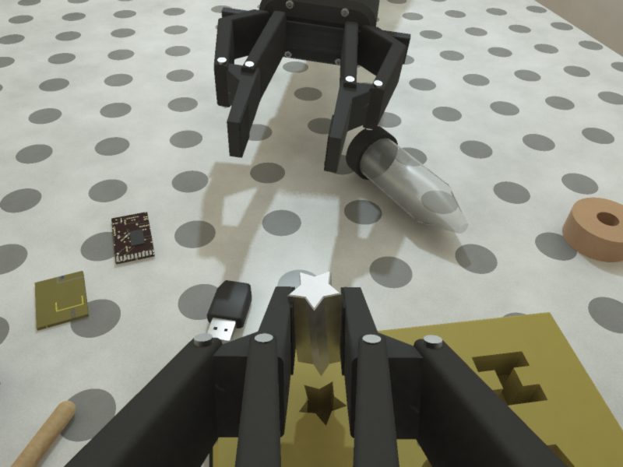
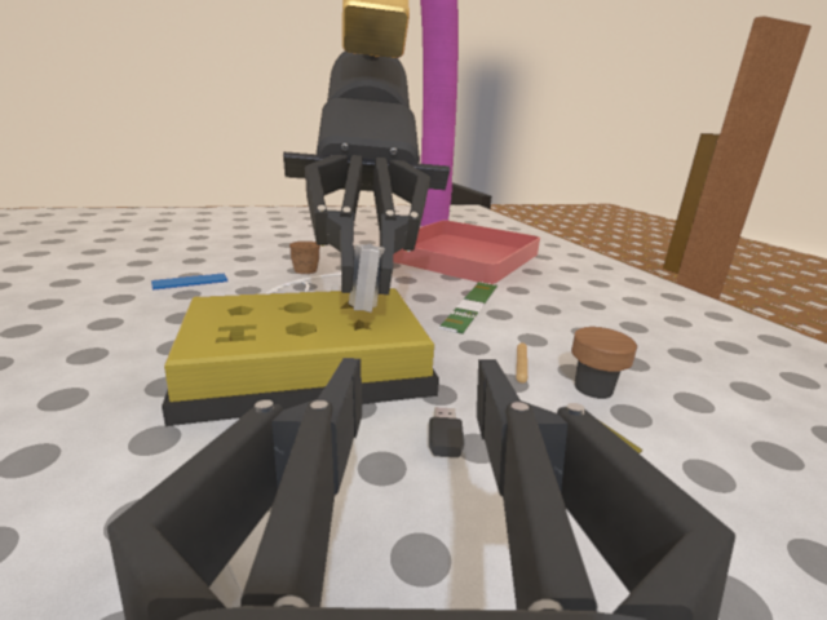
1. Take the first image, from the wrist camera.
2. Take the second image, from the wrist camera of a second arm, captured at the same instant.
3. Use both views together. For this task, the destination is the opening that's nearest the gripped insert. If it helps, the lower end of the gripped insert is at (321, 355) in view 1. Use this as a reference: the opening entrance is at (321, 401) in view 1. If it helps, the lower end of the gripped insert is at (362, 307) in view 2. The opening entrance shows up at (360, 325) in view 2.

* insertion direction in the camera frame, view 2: [-0.06, 0.92, 0.39]
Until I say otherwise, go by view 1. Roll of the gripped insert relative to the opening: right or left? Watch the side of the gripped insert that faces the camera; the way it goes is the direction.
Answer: left
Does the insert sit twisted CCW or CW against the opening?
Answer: It sits twisted 10° CW.
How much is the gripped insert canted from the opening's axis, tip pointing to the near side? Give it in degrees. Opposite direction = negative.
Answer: -1
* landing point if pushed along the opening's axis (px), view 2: (362, 331)
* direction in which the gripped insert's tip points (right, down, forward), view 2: [-0.16, 0.92, 0.37]
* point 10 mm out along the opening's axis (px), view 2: (361, 310)
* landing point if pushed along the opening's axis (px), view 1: (319, 379)
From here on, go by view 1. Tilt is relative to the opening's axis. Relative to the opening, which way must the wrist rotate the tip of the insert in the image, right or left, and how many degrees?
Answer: Left, 6 degrees
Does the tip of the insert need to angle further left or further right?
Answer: Further left
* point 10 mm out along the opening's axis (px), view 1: (322, 387)
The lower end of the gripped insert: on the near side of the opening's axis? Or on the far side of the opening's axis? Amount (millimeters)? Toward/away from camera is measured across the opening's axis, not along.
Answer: 9.1 mm to the far side
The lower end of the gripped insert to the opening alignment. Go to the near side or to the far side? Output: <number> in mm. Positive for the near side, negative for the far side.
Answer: 9.1
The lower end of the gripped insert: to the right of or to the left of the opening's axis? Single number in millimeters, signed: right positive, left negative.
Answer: -1.5
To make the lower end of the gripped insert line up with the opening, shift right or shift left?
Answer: right
